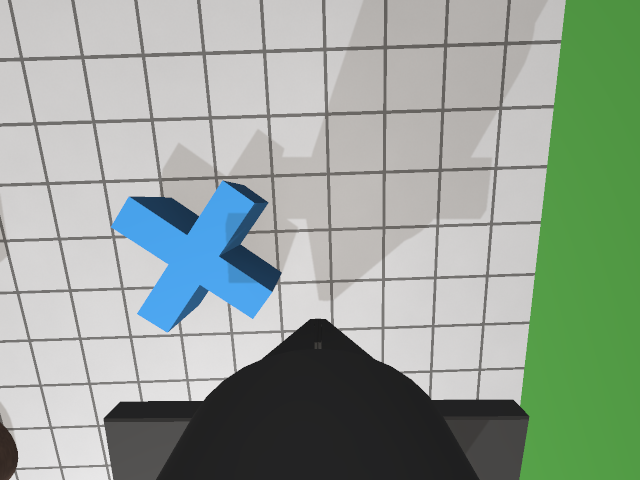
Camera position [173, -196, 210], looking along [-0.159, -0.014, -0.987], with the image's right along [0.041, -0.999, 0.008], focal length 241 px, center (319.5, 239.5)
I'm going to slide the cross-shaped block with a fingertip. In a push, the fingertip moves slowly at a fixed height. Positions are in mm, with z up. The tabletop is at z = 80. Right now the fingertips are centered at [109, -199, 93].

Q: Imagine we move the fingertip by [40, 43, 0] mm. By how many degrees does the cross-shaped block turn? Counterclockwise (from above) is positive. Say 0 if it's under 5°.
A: 16
